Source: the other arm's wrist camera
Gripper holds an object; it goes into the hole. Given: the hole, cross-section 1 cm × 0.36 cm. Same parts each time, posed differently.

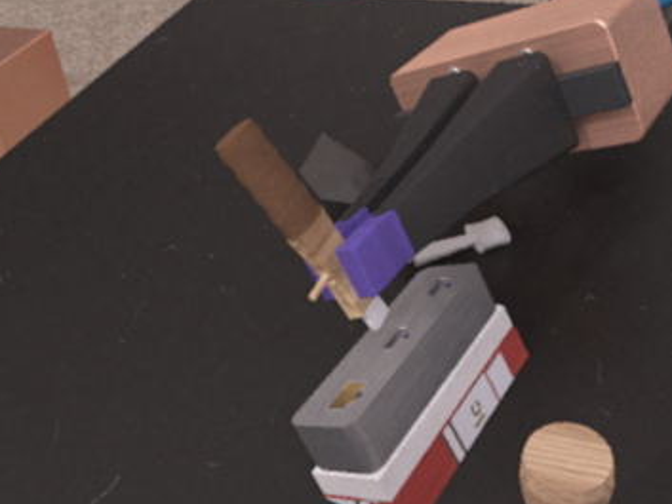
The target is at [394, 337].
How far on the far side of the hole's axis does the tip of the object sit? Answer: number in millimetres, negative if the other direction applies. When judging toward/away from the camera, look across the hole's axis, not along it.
-6
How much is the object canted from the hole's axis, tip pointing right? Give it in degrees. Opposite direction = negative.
10
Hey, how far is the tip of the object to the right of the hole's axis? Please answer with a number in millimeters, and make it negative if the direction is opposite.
-1
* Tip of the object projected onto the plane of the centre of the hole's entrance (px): [394, 346]

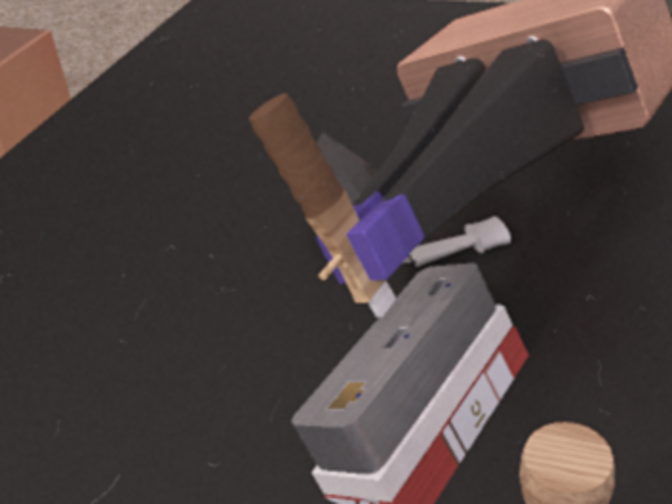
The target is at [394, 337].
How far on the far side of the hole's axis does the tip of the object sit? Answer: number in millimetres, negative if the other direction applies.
-2
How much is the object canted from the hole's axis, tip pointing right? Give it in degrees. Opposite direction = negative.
3
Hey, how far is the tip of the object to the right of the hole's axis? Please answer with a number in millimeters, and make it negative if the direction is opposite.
2
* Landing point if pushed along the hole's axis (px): [401, 336]

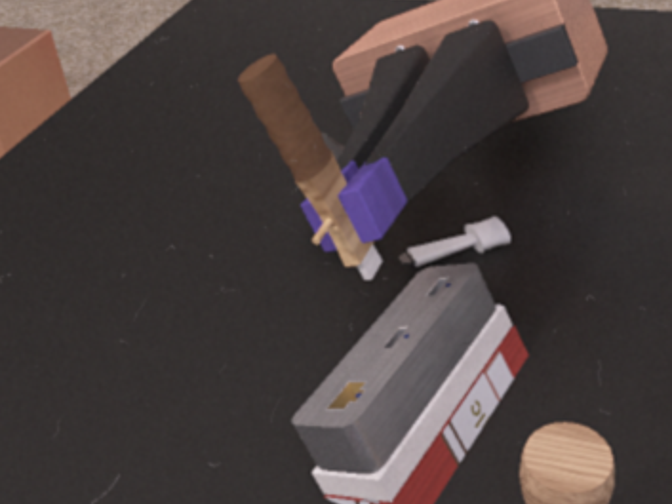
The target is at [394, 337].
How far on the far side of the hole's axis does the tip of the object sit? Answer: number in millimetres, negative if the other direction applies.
1
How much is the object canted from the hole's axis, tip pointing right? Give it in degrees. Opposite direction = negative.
3
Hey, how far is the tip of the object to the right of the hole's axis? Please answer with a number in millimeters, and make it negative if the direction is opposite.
4
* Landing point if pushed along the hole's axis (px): [404, 330]

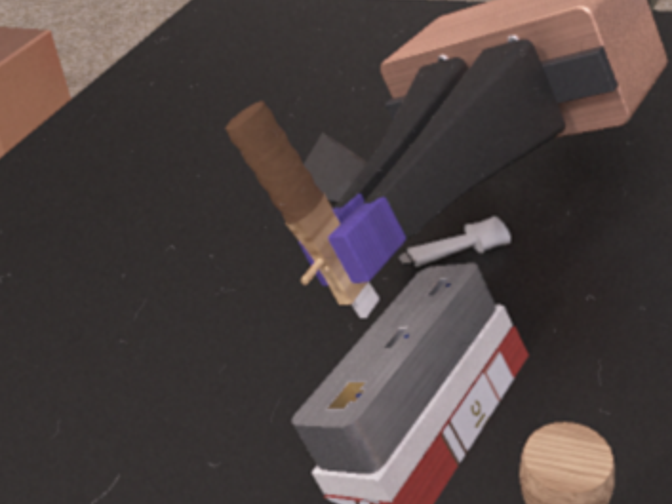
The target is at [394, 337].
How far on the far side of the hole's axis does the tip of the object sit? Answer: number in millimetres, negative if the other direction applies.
3
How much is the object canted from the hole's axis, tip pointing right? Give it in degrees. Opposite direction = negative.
5
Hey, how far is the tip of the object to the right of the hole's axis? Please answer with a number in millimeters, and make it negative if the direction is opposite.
-3
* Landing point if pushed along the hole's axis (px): [385, 337]

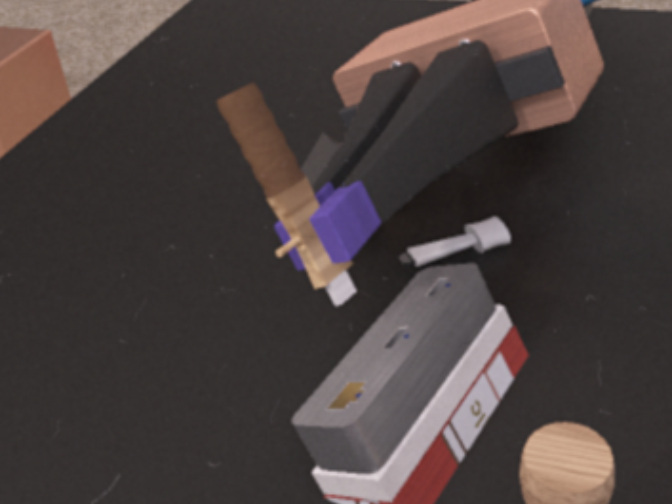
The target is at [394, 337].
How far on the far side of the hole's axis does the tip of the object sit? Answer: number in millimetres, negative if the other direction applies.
9
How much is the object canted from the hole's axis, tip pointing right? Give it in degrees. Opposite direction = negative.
1
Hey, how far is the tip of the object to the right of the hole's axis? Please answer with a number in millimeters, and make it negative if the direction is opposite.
-8
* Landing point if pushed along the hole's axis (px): [367, 338]

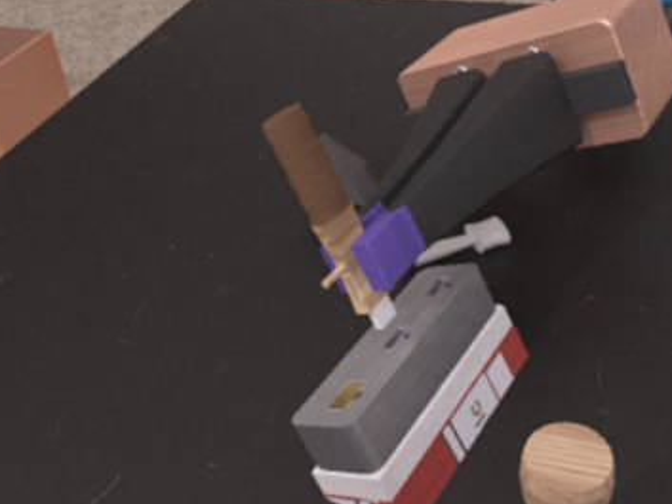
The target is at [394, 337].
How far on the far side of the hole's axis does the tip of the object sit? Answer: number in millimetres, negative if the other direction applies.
0
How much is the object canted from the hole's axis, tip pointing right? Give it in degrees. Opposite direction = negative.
0
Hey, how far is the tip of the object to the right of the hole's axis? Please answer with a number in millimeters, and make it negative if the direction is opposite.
0
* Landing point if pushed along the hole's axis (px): [394, 337]

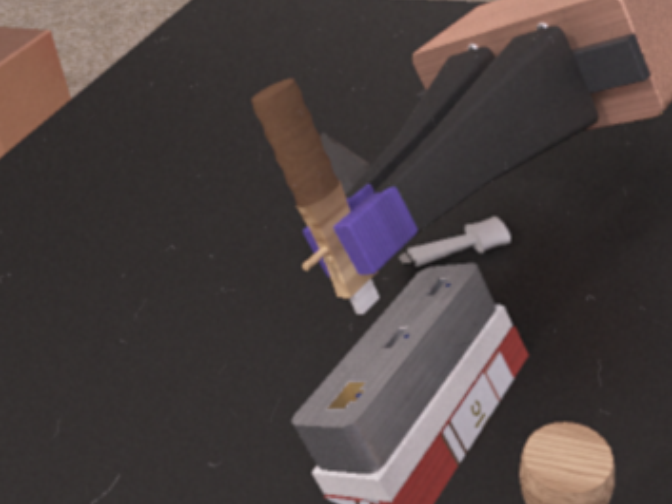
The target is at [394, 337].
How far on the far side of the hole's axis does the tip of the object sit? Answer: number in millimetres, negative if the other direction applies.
-3
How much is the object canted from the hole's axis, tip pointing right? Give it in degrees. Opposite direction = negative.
-3
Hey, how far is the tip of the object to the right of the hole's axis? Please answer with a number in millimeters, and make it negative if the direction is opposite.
-3
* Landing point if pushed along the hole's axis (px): [388, 345]

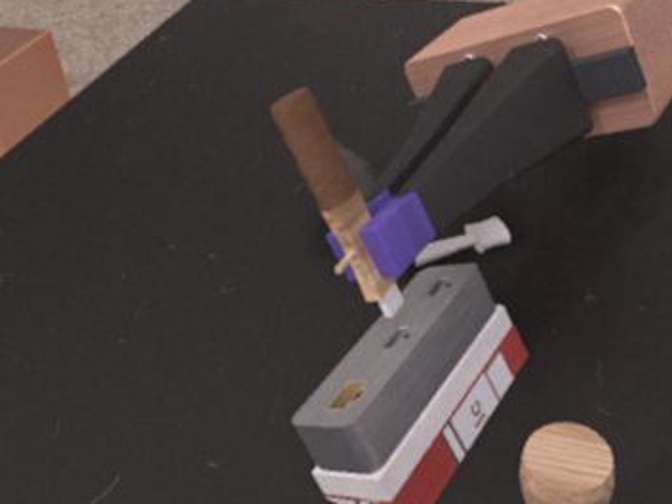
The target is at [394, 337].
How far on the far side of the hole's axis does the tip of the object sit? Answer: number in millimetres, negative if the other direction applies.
-4
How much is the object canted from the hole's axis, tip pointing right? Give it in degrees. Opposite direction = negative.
0
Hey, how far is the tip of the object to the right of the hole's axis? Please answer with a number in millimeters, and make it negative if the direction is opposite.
4
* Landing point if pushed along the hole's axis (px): [408, 335]
